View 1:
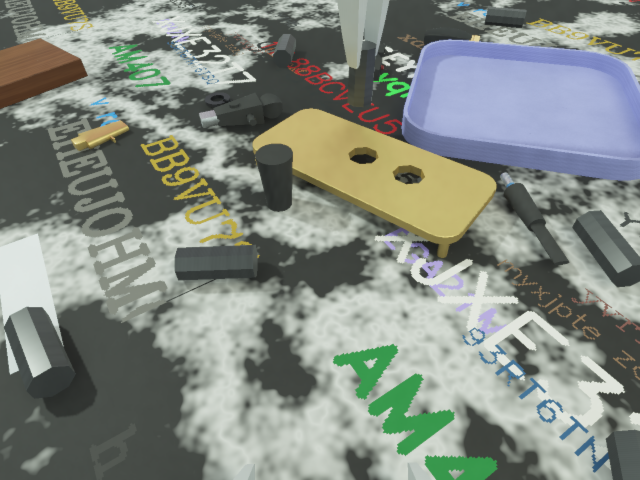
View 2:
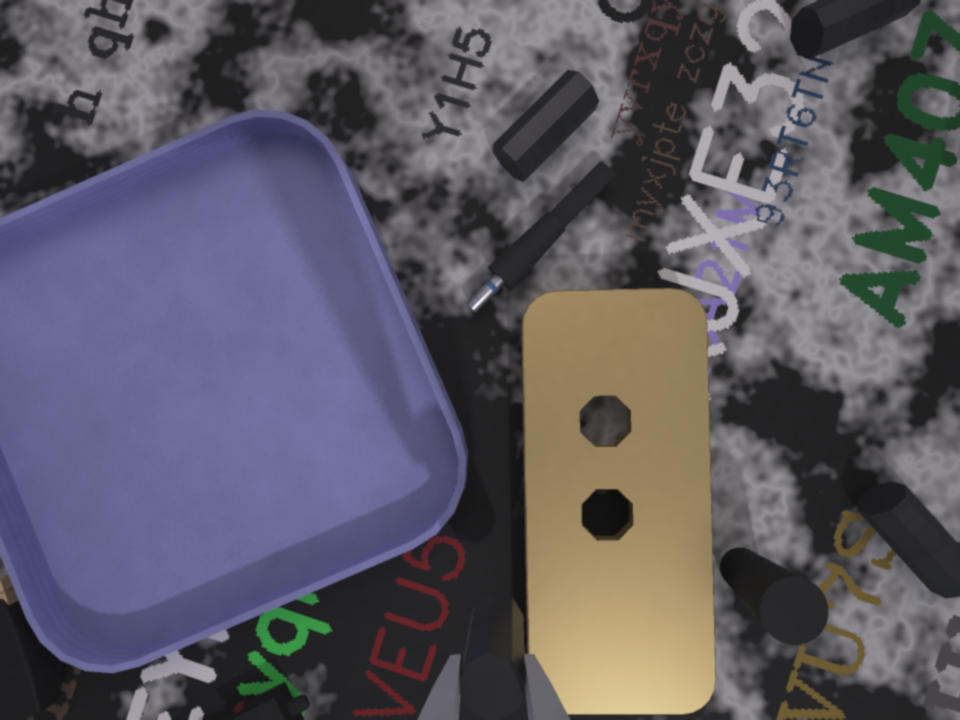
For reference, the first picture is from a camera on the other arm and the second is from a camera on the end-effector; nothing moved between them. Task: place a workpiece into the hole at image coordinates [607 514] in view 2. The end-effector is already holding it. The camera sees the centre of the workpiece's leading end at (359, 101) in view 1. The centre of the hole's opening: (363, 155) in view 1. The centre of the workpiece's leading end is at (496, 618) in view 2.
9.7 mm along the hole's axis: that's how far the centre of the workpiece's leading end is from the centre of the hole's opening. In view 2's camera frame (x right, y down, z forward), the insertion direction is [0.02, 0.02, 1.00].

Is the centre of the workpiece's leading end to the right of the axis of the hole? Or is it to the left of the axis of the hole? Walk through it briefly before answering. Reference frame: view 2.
Tip at (496, 618), hole at (607, 514)
Gap along the axis ≈ 9.7 mm
Pushed straight in, it lands at (496, 604)
Its miss has a component of 132.7 px to the left
Scale that way ≈ 3.03 px/mm
Offset = 132.7 / 3.03 = 43.8 mm
So: Left

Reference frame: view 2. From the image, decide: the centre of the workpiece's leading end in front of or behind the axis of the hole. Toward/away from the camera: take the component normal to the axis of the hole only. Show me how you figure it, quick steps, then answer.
View 2: tip at (496, 618), hole at (607, 514)
View 1: tip at (359, 101), hole at (363, 155)
Let g be the gap along the axis, d the offset away from view 2's camera, and s the offset to the right in view 2
s ≈ -43.8 mm
In view 2 it looks 3.8 mm out along the axis: 0.32 g + 0.88 d + 0.34 s = 3.8
In view 1 it looks 34.8 mm out along the axis: 0.82 g + 0.16 d - 0.54 s = 34.8
Solving: g = 10.2 mm, d = 17.5 mm
So: Behind

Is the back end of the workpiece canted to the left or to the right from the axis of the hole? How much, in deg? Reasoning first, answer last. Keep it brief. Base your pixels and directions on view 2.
Tip at (496, 618)
30 mm back along its center line: (492, 672)
If it were straight, that would be at (497, 672)
The difference has a component of 4.5 px to the left
At about 3.89 px/mm, that's 4.5 / 3.89 = 1.2 mm
Its back end leans asin(1.2 / 30) = 2° that way, so its tip points to the right
So: 2° left
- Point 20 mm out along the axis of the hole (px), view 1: (364, 125)
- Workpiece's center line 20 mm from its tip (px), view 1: (361, 71)
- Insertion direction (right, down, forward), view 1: [0.02, 0.72, 0.69]
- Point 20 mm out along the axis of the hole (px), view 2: (621, 533)
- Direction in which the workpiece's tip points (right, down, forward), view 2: [0.06, 0.02, 1.00]
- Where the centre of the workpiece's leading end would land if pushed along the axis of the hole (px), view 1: (359, 114)

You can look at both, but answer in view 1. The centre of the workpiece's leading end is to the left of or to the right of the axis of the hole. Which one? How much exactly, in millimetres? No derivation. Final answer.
3.9 mm left
